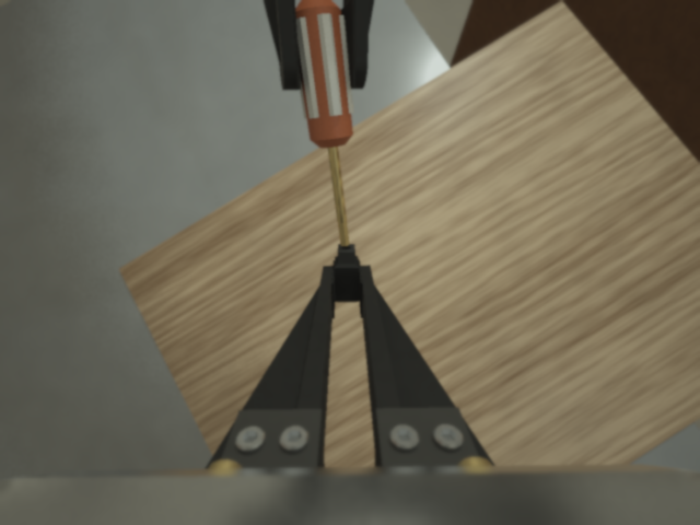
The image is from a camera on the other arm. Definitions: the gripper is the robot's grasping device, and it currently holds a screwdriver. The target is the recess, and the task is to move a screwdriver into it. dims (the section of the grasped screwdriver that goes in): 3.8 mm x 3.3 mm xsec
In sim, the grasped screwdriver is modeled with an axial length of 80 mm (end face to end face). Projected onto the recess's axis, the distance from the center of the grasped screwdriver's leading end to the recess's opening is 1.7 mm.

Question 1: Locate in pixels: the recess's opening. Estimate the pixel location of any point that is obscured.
(346, 247)
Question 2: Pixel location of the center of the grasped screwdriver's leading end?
(345, 245)
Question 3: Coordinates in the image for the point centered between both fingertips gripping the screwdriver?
(323, 89)
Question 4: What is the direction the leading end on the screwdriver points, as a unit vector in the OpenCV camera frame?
[0.12, 0.90, 0.42]
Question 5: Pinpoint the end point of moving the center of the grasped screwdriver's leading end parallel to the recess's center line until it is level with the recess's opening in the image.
(345, 248)
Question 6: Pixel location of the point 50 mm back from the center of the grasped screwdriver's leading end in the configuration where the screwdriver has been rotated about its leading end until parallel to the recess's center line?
(342, 109)
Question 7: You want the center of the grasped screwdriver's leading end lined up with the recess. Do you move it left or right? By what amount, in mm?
Right, 1 mm
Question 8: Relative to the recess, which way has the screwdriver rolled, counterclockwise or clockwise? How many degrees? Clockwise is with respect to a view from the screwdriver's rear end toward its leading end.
Hard to tell from this view: probably between 4° clockwise and 50° counterclockwise. A closer look or another angle would help.
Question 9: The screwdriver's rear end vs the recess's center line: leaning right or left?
Left
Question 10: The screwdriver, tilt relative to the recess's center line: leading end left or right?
Right
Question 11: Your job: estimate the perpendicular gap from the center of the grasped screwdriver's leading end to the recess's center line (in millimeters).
2 mm
